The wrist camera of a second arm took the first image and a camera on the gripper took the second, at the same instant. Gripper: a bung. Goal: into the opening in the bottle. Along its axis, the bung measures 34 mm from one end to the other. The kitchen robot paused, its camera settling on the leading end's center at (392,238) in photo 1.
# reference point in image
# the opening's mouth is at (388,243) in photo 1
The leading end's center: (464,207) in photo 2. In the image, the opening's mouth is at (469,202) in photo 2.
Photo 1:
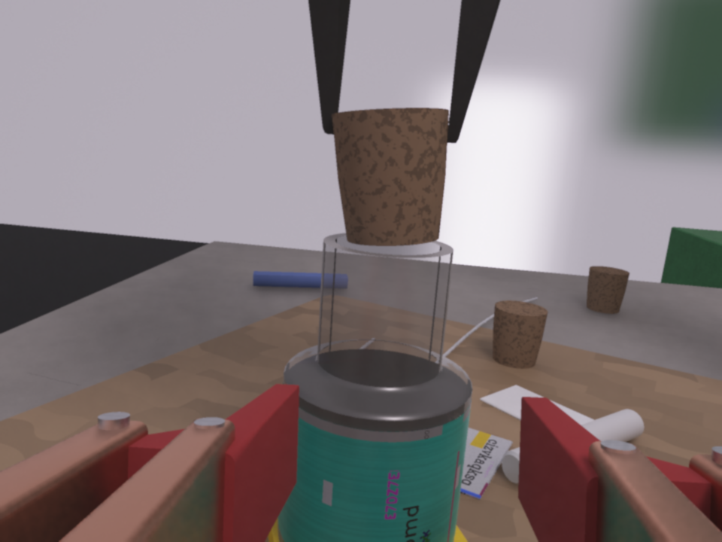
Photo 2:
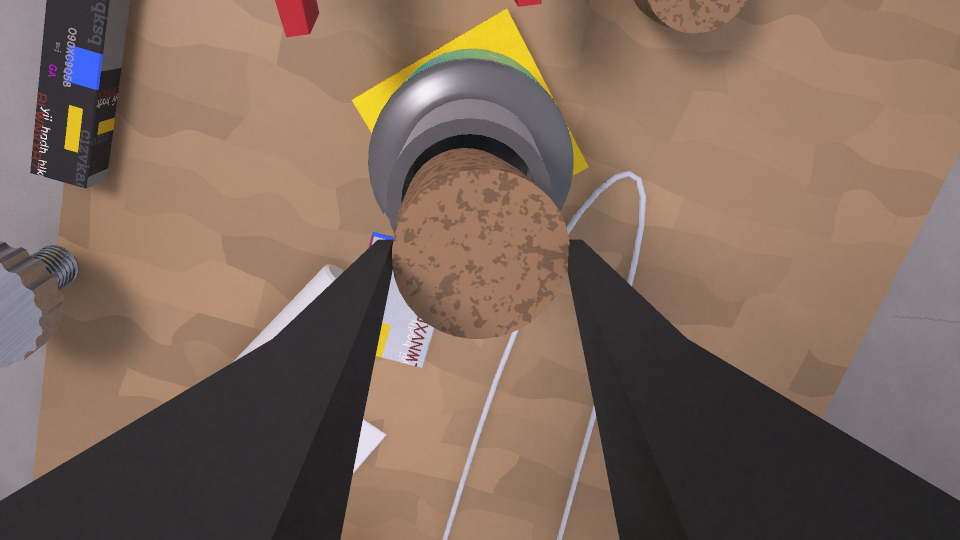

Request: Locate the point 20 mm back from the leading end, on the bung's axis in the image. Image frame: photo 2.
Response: (473,234)
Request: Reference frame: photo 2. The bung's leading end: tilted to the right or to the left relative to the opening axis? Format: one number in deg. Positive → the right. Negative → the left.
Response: -6
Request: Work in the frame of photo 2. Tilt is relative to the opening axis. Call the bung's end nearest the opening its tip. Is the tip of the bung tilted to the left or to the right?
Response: The tip is tilted to the left.
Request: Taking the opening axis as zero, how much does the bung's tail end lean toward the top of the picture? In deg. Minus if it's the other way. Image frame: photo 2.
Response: 0
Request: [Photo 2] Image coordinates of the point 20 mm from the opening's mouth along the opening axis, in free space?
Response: (468,228)
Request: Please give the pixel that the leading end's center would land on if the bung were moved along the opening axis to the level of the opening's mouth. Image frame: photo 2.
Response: (464,205)
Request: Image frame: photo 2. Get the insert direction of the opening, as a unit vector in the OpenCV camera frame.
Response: [0.00, -0.34, 0.94]
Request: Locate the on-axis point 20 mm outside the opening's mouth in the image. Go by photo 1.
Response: (394,171)
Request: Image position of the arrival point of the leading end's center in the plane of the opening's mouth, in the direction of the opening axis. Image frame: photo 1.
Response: (392,243)
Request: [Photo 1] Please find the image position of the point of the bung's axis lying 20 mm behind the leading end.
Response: (391,165)
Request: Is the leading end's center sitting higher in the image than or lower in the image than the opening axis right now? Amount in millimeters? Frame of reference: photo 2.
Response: 0.6 mm lower
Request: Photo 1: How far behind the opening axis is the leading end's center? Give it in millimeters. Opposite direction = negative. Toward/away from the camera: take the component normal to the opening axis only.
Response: 0.5
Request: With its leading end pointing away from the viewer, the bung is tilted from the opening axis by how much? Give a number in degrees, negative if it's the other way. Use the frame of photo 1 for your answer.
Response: -1
